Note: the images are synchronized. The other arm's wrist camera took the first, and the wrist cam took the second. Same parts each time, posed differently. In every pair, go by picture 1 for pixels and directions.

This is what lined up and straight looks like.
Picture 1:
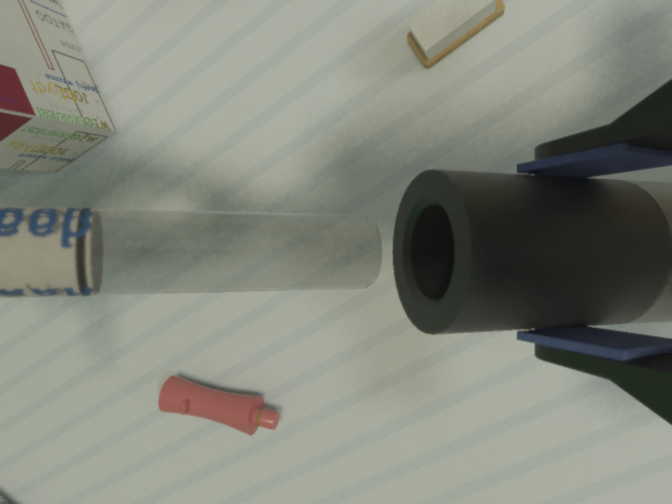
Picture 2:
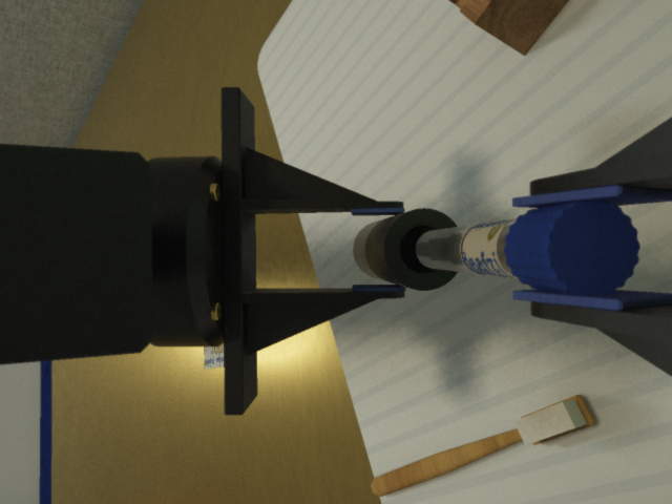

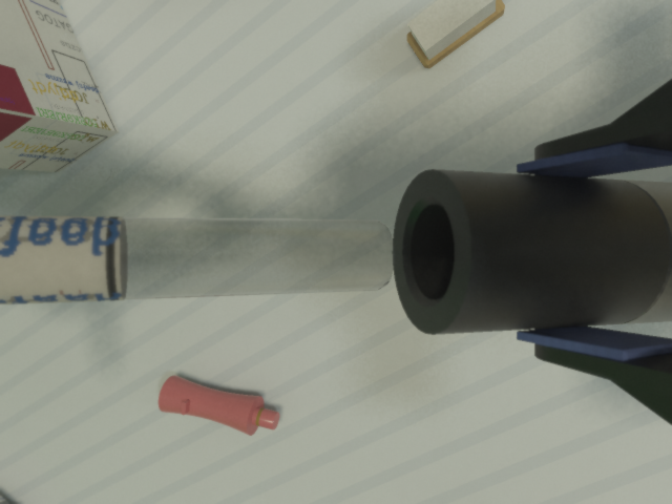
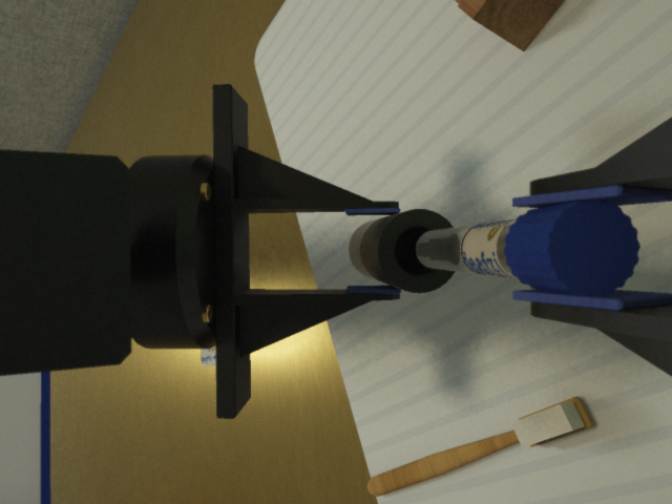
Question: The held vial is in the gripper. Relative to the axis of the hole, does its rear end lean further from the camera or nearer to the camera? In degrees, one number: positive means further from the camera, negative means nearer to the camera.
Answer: 0

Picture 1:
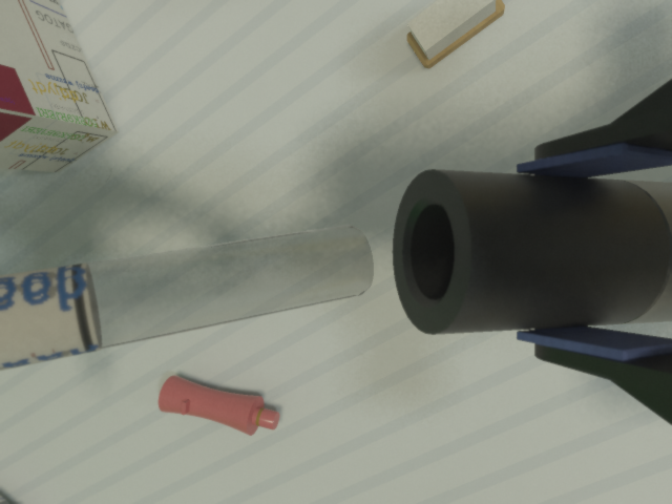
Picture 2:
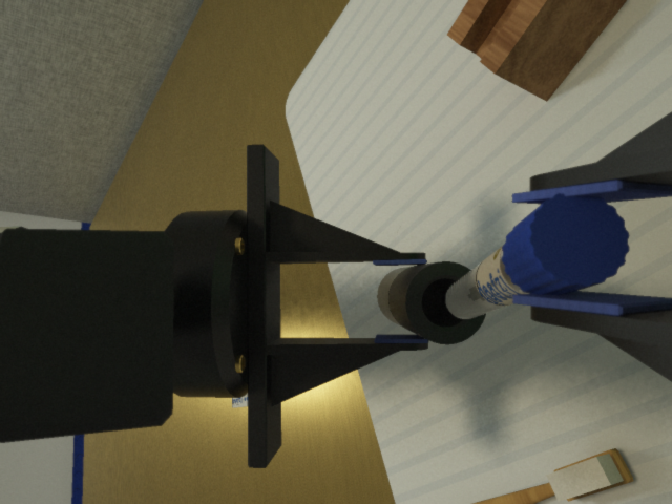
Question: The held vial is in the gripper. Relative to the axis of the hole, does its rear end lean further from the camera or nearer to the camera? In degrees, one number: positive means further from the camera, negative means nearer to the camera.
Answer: -4

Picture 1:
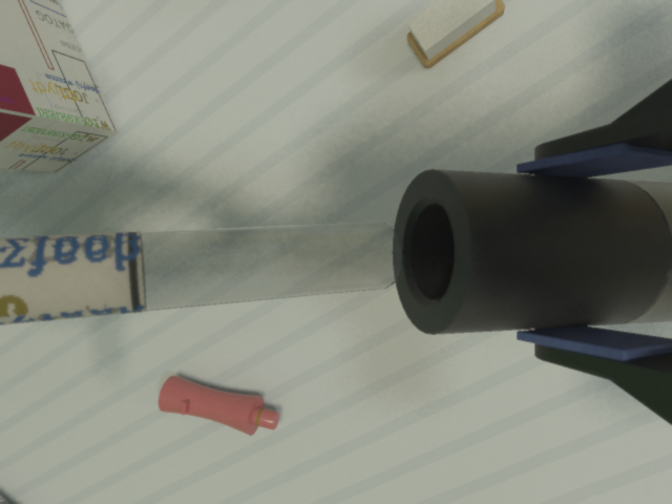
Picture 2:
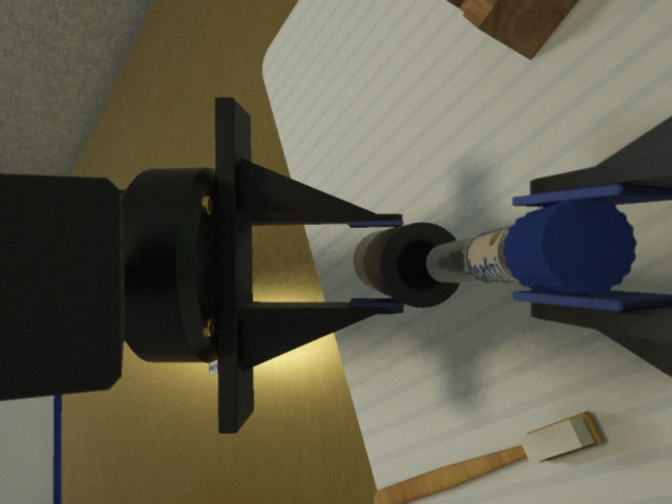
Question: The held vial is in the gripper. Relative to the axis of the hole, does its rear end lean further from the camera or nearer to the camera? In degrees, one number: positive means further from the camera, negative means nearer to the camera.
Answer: -2
